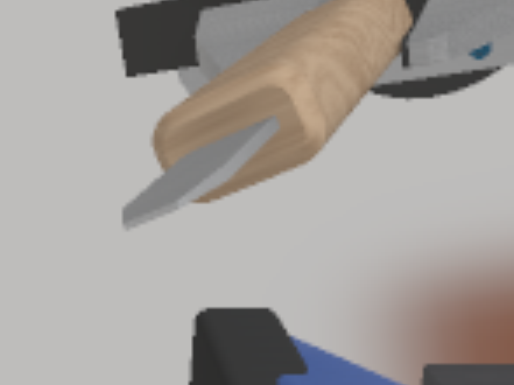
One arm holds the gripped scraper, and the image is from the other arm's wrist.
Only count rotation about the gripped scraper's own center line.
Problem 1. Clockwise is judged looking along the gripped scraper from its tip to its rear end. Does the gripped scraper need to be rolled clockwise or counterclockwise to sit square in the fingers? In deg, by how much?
Clockwise, 15.9 degrees
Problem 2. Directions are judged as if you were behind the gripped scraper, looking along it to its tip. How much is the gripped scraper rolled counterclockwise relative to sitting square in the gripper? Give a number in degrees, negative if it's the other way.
-15.9
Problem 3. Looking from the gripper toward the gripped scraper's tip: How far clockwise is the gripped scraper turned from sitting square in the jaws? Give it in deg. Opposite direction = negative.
15.9
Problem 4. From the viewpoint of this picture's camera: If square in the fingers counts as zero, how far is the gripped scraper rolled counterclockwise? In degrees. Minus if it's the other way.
15.9
